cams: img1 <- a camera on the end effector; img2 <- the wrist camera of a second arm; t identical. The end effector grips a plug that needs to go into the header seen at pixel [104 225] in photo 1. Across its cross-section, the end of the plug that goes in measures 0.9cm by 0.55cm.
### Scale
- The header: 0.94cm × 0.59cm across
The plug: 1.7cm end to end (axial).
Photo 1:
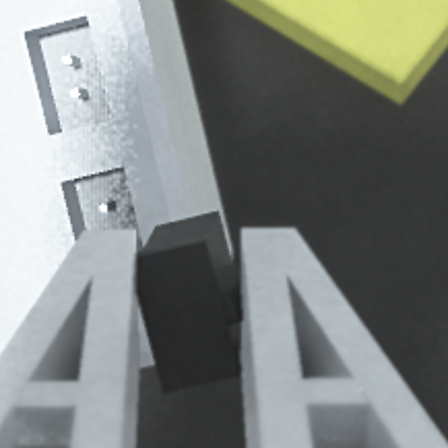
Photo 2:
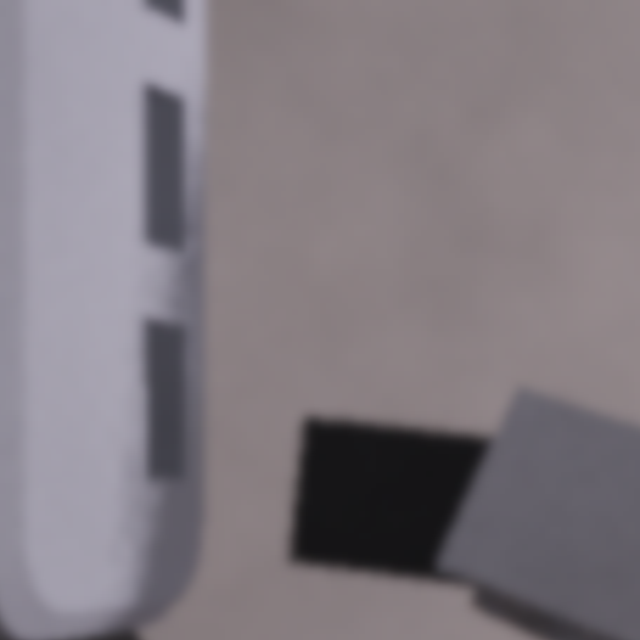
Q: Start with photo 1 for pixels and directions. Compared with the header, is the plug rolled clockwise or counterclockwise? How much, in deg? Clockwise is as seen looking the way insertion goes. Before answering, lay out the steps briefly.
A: Across its tip, its midline runs from (169, 276) to (232, 261)
Matched to the header, that would run from (169, 275) to (232, 261)
So it's rolled about 0°
Answer: 0°
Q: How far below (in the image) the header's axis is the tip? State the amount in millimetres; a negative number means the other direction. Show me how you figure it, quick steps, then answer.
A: Tip at (201, 268), header at (104, 225)
Gap along the axis ≈ 5.9 mm
Pushed straight in, it lands at (207, 261)
Its miss has a component of 34.4 px down in the image
Scale that way ≈ 11.26 px/mm
Offset = 34.4 / 11.26 = 3.1 mm
Answer: 3.1
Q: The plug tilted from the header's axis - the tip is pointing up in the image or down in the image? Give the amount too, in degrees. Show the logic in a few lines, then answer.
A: Tip at (201, 268)
10 mm back along its center line: (191, 296)
If it were straight, that would be at (188, 282)
The difference has a component of 14.7 px down in the image
At about 12.84 px/mm, that's 14.7 / 12.84 = 1.1 mm
Its back end leans asin(1.1 / 10) = 6° that way, so its tip points up in the image
Answer: 6° up
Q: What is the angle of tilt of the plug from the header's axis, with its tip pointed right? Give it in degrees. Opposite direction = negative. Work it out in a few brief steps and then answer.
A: Tip at (201, 268)
10 mm back along its center line: (191, 296)
If it were straight, that would be at (188, 282)
The difference has a component of 2.4 px right
At about 12.81 px/mm, that's 2.4 / 12.81 = 0.2 mm
Its back end leans asin(0.2 / 10) = 1° that way, so its tip points left
Answer: -1
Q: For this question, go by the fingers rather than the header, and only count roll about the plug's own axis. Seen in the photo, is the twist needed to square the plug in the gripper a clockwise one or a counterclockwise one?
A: It's a clockwise twist.
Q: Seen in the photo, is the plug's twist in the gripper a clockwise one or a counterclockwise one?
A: It's a counterclockwise twist.
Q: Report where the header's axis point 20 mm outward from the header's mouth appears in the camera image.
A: (61, 246)
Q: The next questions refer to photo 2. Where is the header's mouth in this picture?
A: (165, 401)
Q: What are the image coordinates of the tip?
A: (308, 488)
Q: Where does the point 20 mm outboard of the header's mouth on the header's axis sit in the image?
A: (494, 398)
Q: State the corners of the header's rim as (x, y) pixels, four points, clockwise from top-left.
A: (144, 317), (184, 324), (185, 481), (144, 481)
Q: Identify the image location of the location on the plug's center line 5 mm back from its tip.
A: (385, 498)
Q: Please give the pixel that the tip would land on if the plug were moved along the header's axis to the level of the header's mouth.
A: (218, 488)
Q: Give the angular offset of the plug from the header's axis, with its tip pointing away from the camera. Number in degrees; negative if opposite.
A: 1
